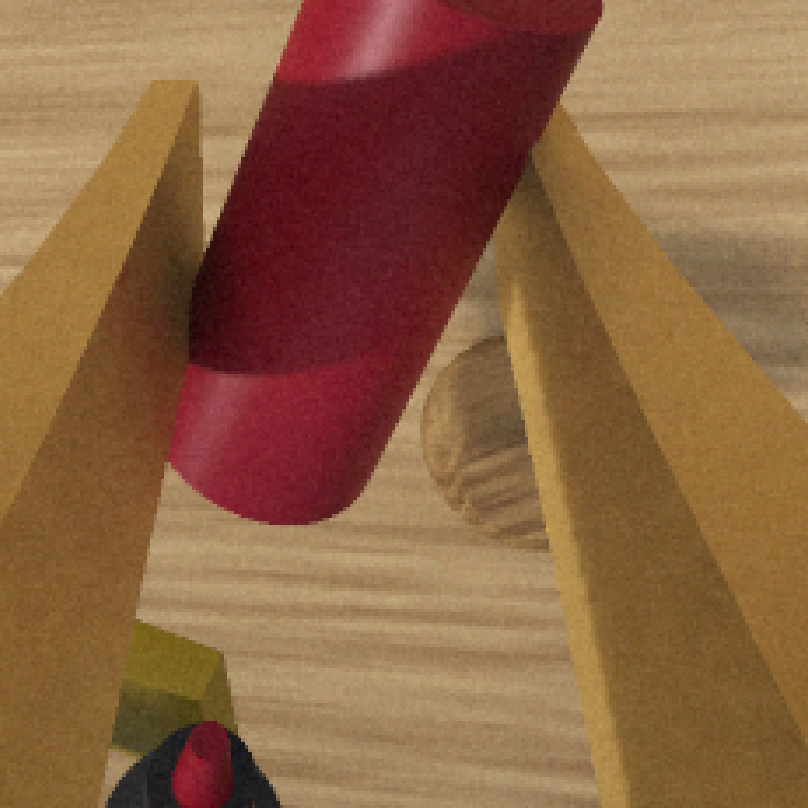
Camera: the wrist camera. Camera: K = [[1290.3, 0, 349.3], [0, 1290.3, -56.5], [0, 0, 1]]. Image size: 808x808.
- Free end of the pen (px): (209,740)
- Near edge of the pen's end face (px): (205,760)
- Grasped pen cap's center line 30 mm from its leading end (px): (428,52)
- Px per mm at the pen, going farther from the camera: 12.9
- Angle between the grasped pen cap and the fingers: 79 degrees
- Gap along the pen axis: 40.7 mm
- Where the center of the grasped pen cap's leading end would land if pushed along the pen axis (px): (211,739)
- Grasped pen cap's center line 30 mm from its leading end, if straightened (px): (322,70)
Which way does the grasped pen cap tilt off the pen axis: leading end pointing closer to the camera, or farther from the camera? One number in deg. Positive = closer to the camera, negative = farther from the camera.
+8
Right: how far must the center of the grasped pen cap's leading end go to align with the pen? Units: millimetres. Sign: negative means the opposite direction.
-0.1
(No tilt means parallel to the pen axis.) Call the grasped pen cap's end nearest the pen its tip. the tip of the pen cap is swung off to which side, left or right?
left
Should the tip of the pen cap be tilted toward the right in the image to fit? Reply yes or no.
yes
